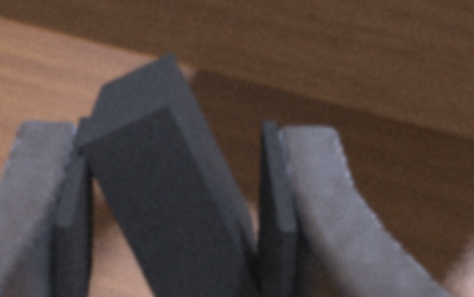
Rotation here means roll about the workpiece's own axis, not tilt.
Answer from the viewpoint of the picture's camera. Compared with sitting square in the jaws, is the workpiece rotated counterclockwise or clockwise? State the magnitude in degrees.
counterclockwise, 27 deg
